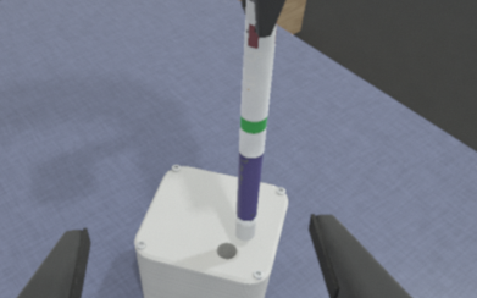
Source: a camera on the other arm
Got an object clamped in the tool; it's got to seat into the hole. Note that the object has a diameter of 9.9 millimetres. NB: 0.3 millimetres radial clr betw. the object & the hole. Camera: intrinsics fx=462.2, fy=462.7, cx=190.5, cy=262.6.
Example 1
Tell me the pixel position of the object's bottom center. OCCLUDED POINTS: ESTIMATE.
[244, 234]
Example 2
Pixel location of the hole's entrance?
[226, 250]
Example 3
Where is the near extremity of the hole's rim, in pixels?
[225, 259]
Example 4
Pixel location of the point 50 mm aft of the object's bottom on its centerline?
[251, 154]
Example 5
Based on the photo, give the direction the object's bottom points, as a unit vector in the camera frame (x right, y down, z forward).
[0.04, 0.60, 0.80]
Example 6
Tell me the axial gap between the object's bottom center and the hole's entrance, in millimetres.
11.1 mm
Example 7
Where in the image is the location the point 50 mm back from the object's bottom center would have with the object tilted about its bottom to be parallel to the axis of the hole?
[256, 158]
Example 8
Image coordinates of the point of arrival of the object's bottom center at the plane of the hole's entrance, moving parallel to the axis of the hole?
[242, 247]
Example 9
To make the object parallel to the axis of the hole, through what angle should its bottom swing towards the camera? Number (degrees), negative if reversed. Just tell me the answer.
-2
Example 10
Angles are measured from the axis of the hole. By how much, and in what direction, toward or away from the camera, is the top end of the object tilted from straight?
2° away from the camera
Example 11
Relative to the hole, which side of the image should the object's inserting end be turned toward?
Left
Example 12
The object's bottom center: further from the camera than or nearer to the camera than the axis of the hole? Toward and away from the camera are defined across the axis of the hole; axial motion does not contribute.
Further
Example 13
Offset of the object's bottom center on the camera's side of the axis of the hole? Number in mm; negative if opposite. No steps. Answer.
-3.2
